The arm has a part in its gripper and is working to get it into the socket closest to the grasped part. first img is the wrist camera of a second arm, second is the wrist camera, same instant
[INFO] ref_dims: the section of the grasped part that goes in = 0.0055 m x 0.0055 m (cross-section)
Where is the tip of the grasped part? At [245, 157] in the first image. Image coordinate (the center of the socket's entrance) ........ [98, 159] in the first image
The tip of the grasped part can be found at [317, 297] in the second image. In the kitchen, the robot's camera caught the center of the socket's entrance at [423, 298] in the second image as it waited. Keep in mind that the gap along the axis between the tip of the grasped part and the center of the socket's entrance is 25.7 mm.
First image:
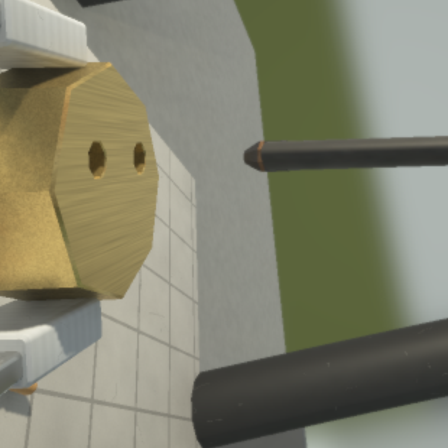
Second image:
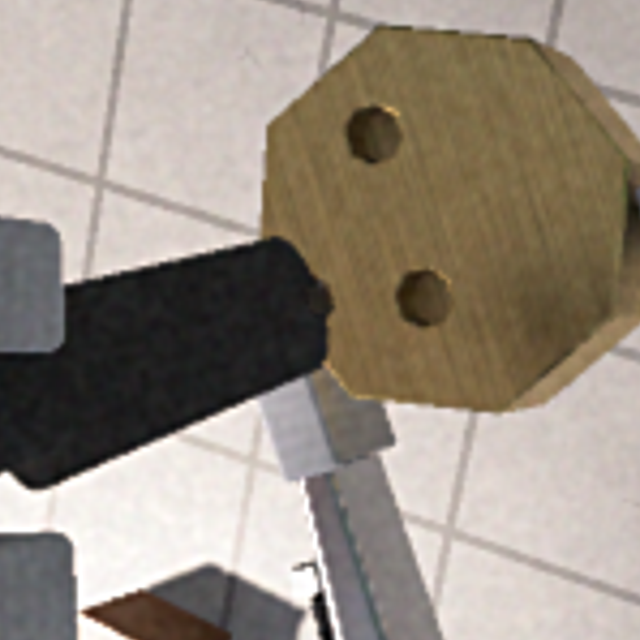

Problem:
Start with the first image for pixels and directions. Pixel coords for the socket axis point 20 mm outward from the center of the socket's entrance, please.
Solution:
[213, 156]
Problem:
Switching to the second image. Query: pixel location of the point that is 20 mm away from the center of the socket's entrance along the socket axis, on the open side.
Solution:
[342, 298]
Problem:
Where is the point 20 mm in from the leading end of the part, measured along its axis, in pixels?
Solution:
[215, 331]
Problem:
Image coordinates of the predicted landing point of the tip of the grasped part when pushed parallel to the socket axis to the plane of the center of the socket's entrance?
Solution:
[425, 297]
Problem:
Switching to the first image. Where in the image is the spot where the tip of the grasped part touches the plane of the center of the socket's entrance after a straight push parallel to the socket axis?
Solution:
[98, 161]
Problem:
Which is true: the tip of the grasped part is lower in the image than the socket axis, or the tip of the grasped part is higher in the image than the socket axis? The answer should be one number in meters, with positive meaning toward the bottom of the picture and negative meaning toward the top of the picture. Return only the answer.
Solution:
0.0002
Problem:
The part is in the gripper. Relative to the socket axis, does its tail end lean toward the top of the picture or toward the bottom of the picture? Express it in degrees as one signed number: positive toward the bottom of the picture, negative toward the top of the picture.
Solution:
0
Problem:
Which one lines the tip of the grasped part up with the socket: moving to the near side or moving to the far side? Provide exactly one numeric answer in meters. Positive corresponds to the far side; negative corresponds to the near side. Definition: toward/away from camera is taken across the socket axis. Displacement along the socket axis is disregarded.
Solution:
0.0000
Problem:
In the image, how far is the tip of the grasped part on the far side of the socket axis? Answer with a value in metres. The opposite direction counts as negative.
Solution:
0.0000
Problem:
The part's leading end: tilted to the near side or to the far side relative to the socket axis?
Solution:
far side
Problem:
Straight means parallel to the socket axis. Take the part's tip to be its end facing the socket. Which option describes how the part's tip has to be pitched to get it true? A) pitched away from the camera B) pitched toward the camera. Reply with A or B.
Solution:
B
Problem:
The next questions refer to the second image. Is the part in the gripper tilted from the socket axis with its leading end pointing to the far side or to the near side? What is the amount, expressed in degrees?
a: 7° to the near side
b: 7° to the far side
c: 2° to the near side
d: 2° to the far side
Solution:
d
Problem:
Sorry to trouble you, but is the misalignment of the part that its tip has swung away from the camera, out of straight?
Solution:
Yes
